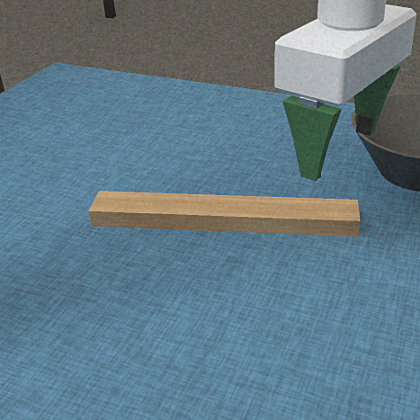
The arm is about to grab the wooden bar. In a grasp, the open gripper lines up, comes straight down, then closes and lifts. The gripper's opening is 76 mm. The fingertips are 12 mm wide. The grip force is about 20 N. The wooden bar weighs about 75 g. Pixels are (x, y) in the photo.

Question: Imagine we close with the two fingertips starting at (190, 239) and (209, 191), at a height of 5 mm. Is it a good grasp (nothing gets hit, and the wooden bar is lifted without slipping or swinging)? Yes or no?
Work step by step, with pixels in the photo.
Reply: Way in: clear.
The fingers overlap it by 12 mm from their tips.
Width at the pads: 32 mm
Once gripped, the pads press on it head-on.
Weight: about 75 g
Center of mass: (224, 213), 22 mm horizontally from the middle of where it's gripped
The pads can hold that.
Answer: Yes
